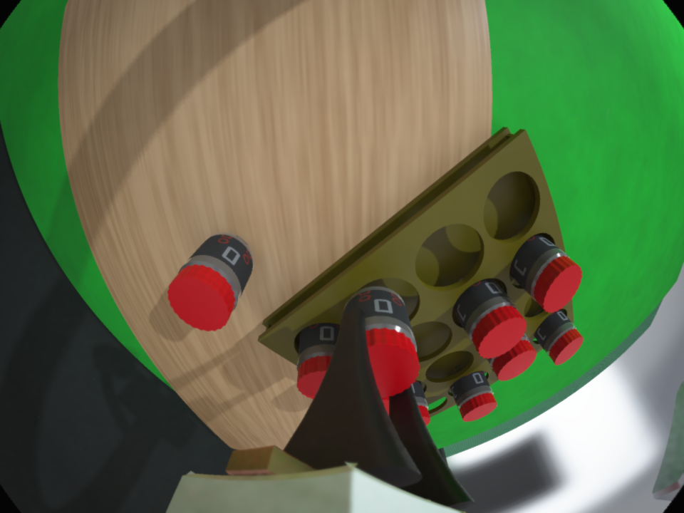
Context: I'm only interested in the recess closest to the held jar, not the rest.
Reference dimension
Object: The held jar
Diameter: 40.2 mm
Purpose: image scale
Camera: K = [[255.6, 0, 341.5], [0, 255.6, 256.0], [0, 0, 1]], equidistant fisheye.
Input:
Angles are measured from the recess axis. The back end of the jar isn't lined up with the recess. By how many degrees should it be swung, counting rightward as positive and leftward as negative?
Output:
+3°
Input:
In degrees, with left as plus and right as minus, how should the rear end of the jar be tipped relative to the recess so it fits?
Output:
-3°
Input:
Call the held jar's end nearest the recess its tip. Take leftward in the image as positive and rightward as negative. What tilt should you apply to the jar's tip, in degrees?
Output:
3°
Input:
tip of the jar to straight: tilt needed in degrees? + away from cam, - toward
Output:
-10°
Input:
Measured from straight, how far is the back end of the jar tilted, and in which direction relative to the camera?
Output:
10°, toward the camera
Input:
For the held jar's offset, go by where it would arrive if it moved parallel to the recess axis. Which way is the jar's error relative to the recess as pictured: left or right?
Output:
Left
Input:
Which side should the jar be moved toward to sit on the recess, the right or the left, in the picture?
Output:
right
